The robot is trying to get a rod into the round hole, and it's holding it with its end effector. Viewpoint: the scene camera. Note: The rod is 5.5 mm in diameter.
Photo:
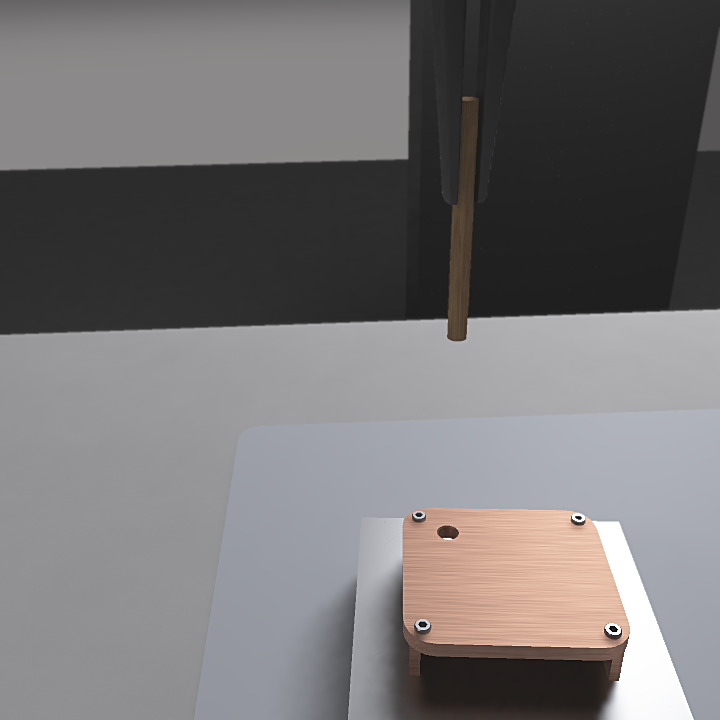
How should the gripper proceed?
It's lined up and straight, so push it straight in.
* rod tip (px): (456, 337)
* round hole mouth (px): (447, 532)
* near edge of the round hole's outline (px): (447, 538)
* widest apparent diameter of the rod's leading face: 19 px
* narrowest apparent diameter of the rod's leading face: 8 px
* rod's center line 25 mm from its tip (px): (460, 254)
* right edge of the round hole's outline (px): (457, 533)
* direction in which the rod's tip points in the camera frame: [0.02, 0.89, 0.46]
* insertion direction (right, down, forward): [0.01, 0.89, 0.46]
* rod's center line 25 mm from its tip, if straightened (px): (460, 254)
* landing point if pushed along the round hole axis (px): (447, 532)
